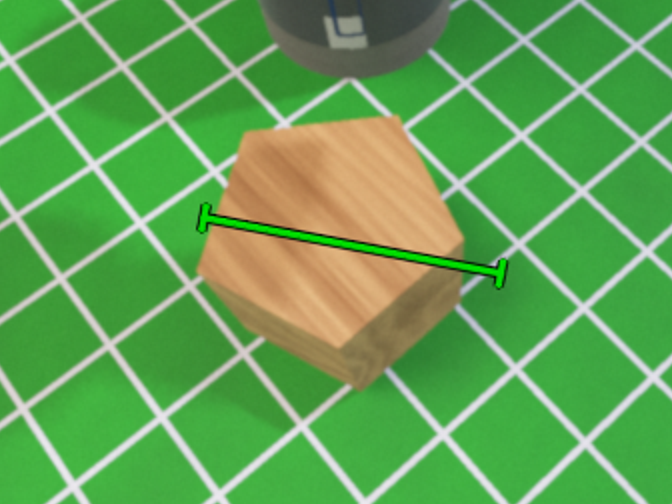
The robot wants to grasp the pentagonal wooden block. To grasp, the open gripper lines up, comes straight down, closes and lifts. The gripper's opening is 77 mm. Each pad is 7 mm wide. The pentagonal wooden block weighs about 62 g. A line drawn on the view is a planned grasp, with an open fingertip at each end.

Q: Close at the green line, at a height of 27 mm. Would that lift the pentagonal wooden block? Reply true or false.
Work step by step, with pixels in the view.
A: Open fingertips: (203, 217) and (500, 273)
Way in: clear.
The fingers overlap it by 15 mm from their tips.
Width at the pads: 57 mm
Once gripped, the pads press on it head-on.
Weight: about 62 g
Center of mass: (341, 253), 4 mm horizontally from the middle of where it's gripped
The pads can hold that.
Answer: true
